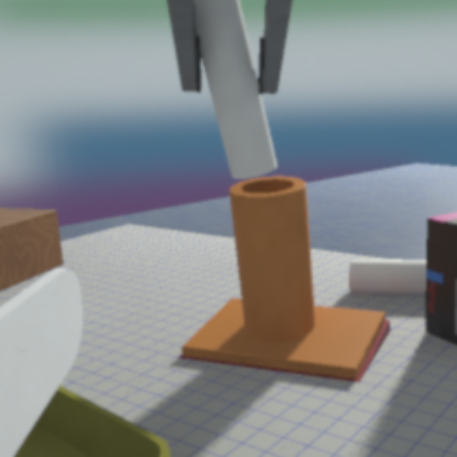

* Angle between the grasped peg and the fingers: 30 degrees

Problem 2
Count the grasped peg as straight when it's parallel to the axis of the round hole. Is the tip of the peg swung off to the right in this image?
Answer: Yes.
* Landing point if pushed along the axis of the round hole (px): (256, 186)
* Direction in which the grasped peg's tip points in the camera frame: [0.21, 0.91, 0.36]
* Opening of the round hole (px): (267, 186)
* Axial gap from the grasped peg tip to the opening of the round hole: 7.6 mm
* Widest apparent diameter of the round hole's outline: 54 px
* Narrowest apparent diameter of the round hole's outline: 14 px
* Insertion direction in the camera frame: [0.07, 0.93, 0.35]
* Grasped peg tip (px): (254, 170)
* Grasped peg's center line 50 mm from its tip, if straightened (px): (243, 57)
